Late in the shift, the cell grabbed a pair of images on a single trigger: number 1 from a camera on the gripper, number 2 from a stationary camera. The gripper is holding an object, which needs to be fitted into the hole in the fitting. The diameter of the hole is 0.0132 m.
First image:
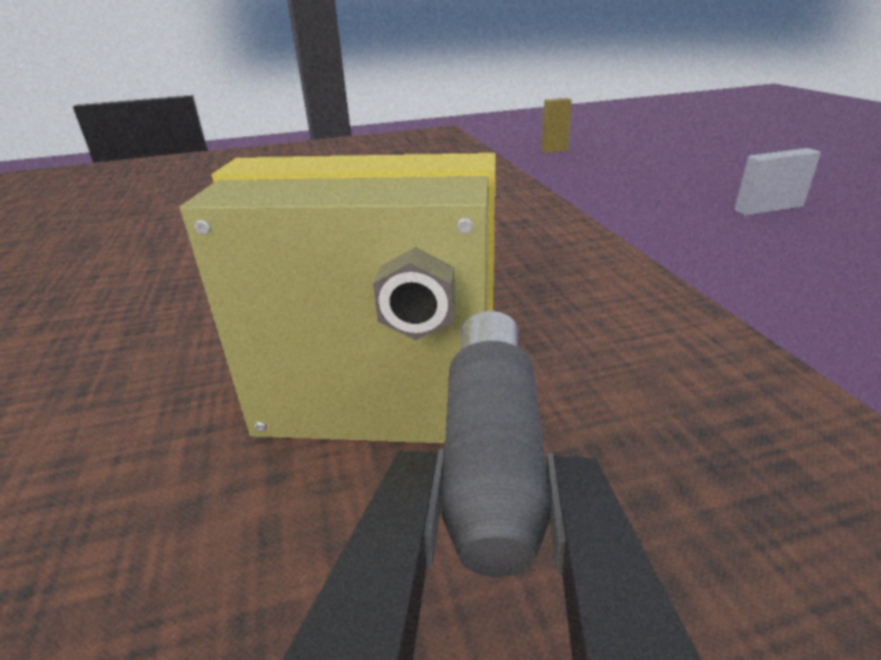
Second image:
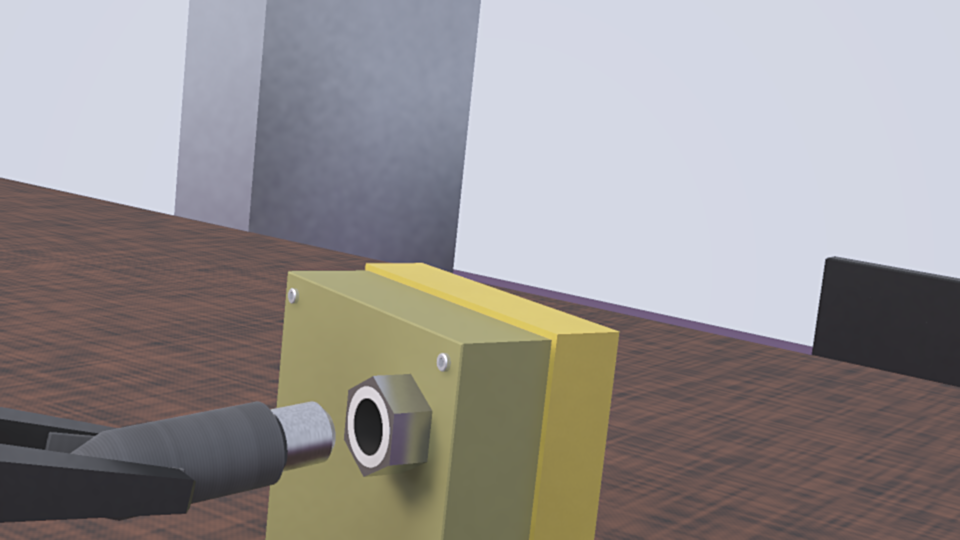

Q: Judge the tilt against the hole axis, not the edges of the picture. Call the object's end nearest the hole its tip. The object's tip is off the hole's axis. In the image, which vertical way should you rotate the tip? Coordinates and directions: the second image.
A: Down

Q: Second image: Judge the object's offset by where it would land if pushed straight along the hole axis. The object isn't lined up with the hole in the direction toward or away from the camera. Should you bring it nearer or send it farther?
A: Farther

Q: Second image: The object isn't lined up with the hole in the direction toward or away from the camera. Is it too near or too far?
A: Too near

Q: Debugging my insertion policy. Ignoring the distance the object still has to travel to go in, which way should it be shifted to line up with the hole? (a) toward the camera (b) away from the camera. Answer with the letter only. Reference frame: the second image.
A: b
